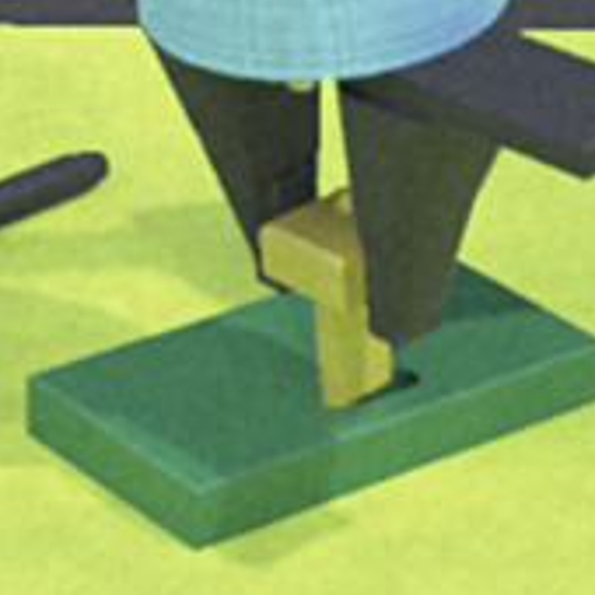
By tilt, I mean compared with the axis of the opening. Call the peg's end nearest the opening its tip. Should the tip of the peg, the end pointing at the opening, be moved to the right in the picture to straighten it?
No

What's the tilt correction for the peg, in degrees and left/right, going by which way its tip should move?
6.6° left

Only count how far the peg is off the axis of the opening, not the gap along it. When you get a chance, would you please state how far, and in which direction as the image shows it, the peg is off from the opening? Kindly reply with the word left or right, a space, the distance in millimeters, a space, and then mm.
left 3.8 mm

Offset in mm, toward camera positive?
3.4 mm

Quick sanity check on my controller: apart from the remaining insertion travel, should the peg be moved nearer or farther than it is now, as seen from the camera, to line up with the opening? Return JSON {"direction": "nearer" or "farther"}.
{"direction": "farther"}
